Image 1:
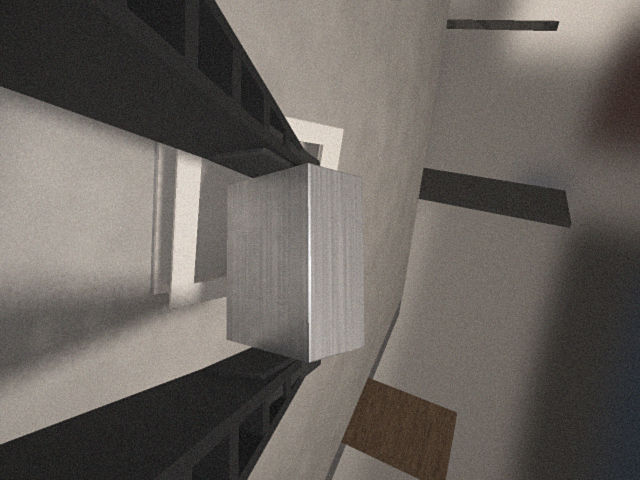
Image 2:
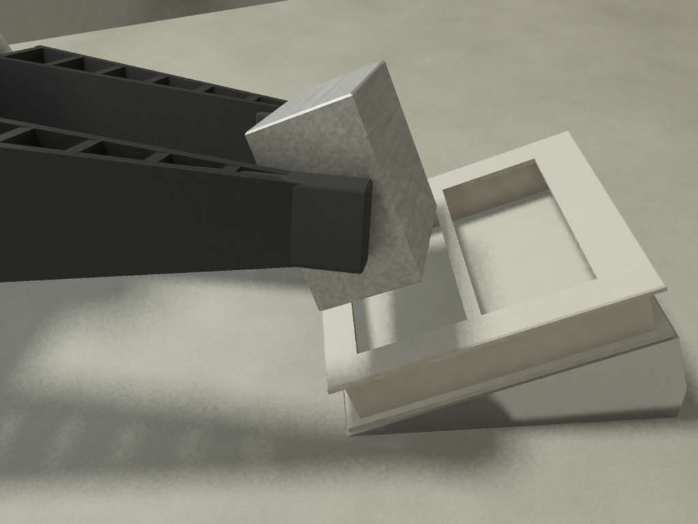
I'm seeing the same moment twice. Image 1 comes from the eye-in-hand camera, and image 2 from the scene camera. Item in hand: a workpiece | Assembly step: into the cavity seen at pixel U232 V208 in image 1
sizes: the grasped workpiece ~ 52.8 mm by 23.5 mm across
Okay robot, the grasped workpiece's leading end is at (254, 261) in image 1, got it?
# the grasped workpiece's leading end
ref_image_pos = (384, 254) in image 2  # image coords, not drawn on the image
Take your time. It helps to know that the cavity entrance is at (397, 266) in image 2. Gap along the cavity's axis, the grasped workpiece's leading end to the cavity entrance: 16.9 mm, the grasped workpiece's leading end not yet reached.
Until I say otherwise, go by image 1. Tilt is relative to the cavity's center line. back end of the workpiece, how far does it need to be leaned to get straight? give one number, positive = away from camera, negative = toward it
+9°
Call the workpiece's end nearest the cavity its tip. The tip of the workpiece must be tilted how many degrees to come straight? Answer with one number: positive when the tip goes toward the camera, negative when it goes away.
+9°
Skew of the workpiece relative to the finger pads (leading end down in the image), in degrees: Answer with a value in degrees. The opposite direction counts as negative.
0
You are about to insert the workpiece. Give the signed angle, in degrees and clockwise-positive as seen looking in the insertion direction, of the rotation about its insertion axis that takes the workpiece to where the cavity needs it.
-7°
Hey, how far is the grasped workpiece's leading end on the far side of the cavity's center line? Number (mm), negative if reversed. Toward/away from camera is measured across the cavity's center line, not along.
6.9
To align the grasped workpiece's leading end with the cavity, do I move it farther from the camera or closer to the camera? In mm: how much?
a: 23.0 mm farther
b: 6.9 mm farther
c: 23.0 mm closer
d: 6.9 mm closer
d
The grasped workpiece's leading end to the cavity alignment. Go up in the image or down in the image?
up
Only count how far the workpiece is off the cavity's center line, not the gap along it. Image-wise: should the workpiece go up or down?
Up
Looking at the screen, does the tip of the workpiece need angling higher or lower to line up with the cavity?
Higher
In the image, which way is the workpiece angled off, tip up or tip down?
Tip down
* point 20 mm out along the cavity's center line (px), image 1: (264, 221)
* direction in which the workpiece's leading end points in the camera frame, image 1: [-0.71, 0.05, 0.70]
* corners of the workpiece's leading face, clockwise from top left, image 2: (357, 233), (435, 208), (420, 281), (321, 311)
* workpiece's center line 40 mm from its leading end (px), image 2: (324, 97)
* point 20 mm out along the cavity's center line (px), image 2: (373, 208)
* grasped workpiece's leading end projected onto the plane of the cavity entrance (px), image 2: (405, 303)
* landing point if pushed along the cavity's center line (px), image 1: (229, 248)
